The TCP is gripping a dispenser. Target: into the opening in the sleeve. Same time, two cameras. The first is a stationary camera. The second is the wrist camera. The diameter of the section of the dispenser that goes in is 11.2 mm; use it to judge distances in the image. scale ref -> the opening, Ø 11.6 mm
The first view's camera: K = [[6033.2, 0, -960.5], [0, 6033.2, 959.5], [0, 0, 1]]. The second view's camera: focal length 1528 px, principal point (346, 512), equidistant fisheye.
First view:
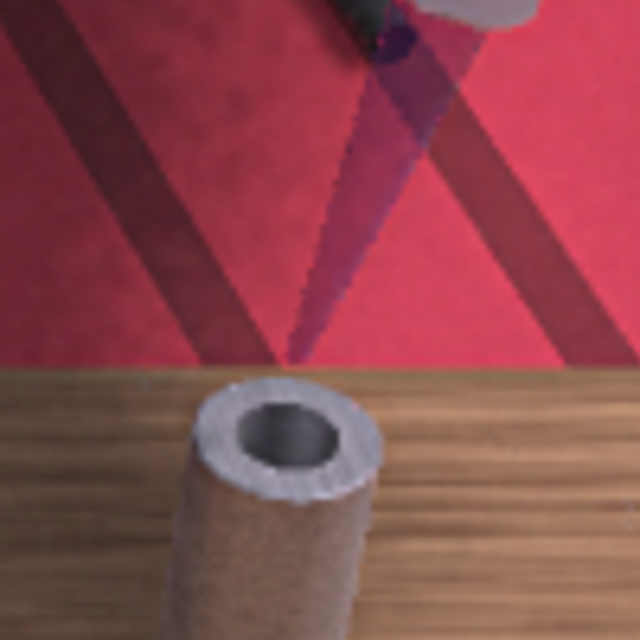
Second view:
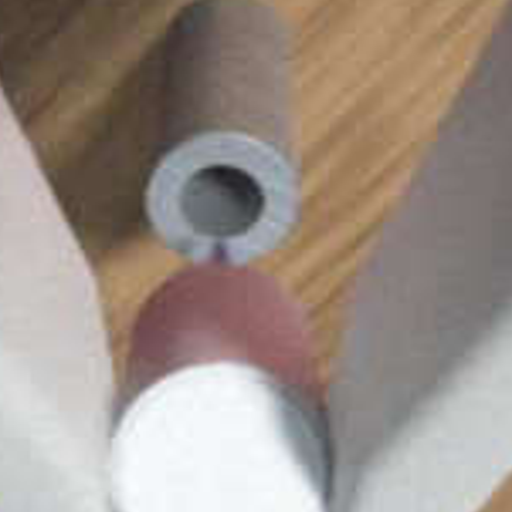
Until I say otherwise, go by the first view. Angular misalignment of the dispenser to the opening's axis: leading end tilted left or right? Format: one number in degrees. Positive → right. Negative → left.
-11
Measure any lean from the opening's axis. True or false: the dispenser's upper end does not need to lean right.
true
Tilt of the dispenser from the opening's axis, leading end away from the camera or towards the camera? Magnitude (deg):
towards, 15°
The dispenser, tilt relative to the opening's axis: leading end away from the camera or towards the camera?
towards
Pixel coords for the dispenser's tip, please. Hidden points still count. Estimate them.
(295, 360)
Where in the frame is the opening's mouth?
(287, 436)
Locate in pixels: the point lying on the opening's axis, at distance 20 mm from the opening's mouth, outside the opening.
(313, 294)
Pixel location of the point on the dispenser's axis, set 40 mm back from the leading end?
(432, 33)
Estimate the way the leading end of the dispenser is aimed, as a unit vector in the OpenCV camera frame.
[-0.24, 0.80, 0.54]
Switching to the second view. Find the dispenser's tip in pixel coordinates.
(218, 248)
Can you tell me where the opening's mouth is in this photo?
(221, 202)
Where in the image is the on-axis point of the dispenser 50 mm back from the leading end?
(220, 361)
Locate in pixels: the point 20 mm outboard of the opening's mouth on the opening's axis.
(219, 280)
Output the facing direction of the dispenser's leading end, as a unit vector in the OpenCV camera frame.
[-0.08, -0.39, 0.92]
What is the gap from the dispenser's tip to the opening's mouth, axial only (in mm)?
11 mm
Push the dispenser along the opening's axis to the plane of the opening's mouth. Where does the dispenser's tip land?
(219, 206)
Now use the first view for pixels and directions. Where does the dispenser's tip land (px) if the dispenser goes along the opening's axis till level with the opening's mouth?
(281, 438)
